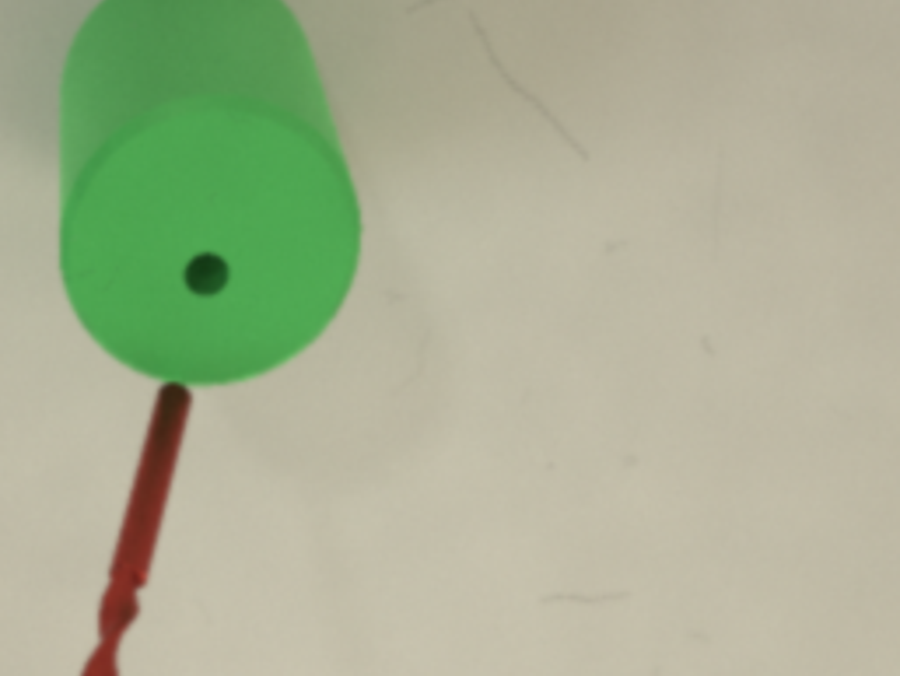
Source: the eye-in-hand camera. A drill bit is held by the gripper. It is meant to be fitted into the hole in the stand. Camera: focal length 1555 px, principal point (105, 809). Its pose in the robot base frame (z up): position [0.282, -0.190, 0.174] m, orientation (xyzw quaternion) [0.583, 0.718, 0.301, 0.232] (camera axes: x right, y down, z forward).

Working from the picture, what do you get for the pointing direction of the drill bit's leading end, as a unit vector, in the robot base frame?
[-0.22, 0.17, -0.96]

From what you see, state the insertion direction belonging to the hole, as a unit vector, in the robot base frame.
[0.00, 0.00, -1.00]

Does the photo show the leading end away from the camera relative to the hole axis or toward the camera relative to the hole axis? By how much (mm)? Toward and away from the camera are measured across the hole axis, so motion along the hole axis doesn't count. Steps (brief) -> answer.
Leading end at (175, 394), hole at (206, 274)
Gap along the axis ≈ 2.0 mm
Pushed straight in, it lands at (174, 383)
Its miss has a component of 102.6 px away from the camera
Scale that way ≈ 9.68 px/mm
Offset = 102.6 / 9.68 = 10.6 mm
Answer: 10.6 mm away

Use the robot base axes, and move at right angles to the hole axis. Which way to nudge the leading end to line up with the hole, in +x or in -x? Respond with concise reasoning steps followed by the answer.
Move right ≈ 4.3 mm, along [-0.36, 0.93, 0.00]
Move away from the camera ≈ -10.6 mm, along [0.93, 0.36, 0.00]
x: 4.3 × -0.36 + -10.6 × 0.93 = -11.4 mm
Answer: -x

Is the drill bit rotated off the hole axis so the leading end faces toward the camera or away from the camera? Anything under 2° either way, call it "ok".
toward

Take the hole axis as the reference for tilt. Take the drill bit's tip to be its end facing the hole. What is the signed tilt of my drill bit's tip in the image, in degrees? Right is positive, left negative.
14°
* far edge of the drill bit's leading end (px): (177, 408)
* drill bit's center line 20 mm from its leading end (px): (137, 539)
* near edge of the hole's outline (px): (204, 253)
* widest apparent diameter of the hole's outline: 46 px
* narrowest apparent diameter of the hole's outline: 43 px
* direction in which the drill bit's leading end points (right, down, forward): [0.20, -0.80, 0.56]
